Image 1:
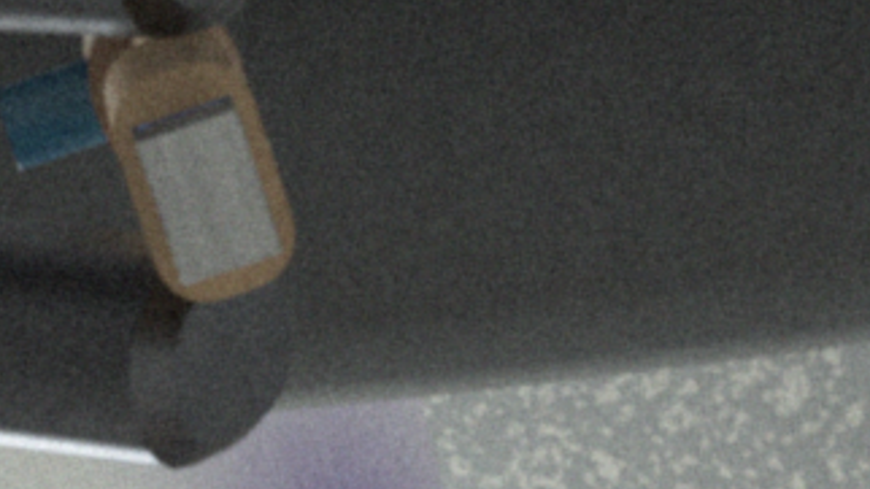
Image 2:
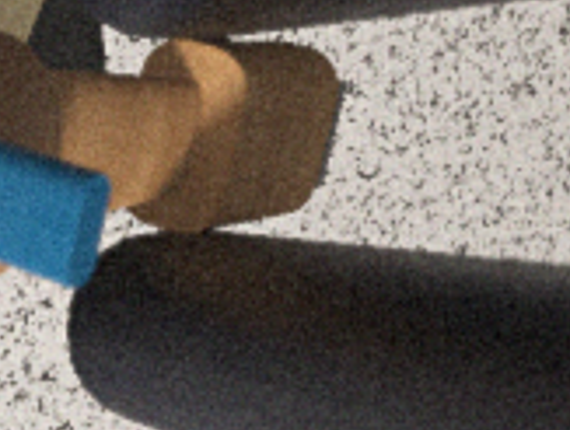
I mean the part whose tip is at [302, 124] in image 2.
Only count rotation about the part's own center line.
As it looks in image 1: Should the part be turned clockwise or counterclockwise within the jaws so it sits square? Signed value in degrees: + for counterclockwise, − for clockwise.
-15.8
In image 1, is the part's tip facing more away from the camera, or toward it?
Toward
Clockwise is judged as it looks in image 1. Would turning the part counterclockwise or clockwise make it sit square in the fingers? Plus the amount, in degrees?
Clockwise, 15.8°
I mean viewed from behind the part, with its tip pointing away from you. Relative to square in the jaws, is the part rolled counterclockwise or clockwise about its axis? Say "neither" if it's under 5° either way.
Clockwise
